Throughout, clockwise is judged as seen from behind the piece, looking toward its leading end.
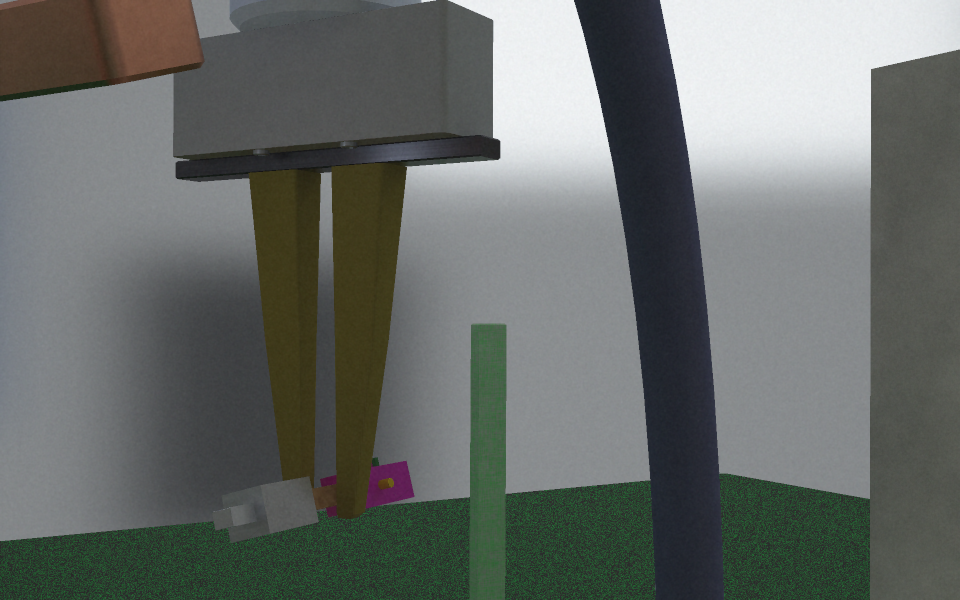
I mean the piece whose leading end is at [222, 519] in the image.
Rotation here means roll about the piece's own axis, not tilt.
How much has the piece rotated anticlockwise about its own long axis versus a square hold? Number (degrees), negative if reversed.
-16
